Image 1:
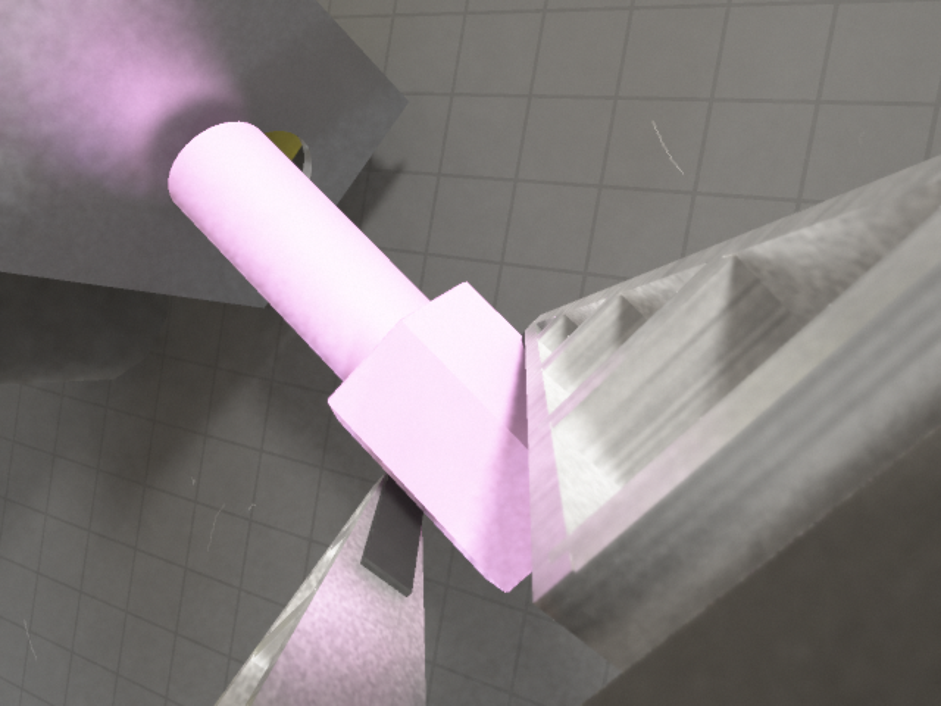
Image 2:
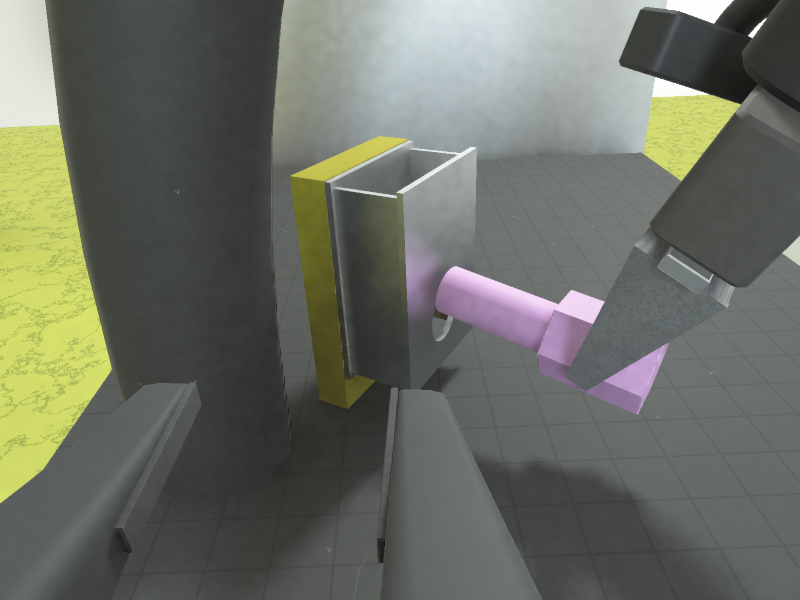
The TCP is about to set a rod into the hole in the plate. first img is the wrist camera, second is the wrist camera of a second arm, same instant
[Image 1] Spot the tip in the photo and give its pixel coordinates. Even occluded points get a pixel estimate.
(221, 170)

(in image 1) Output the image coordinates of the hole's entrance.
(267, 181)

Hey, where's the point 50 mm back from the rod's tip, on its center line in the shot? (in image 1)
(364, 317)

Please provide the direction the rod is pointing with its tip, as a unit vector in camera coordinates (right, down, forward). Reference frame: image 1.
[-0.70, -0.71, 0.11]

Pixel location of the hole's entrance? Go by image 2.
(443, 315)

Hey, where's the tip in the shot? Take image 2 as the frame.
(448, 289)

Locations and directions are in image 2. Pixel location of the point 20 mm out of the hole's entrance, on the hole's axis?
(476, 323)

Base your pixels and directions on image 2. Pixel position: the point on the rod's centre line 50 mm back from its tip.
(533, 322)

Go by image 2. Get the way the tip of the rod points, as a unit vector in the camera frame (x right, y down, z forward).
[-0.82, -0.35, 0.45]

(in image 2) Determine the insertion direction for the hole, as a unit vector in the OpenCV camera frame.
[-0.87, -0.21, 0.45]

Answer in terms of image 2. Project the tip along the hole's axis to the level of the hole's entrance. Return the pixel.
(442, 288)

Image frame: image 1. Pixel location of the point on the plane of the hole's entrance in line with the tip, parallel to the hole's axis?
(212, 161)

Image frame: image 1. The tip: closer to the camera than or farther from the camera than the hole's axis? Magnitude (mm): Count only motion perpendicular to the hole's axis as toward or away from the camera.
closer, 17.4 mm

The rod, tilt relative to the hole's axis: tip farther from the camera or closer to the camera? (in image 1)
closer

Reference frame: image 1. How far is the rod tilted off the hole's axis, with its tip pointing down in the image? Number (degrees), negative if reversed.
-3

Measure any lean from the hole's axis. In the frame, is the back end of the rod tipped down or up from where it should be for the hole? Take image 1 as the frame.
down
